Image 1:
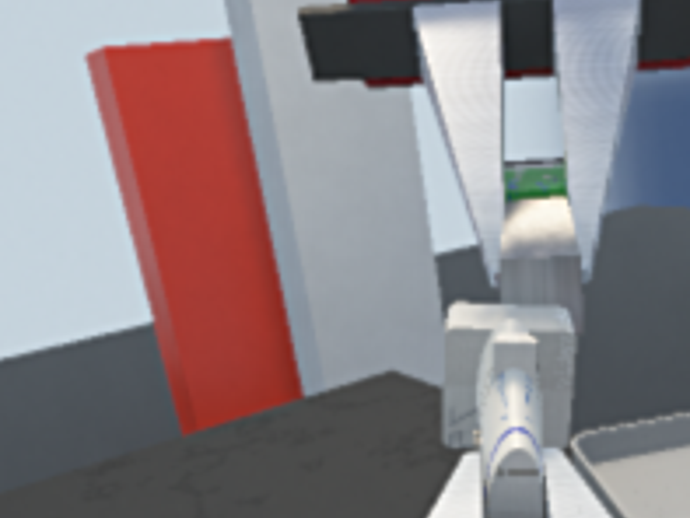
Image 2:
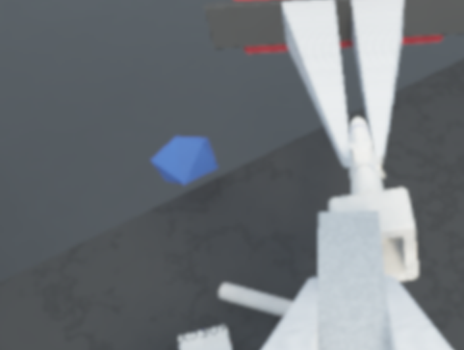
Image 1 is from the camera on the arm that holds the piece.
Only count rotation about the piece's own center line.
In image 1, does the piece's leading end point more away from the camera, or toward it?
away

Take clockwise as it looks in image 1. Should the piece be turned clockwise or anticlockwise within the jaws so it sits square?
anticlockwise
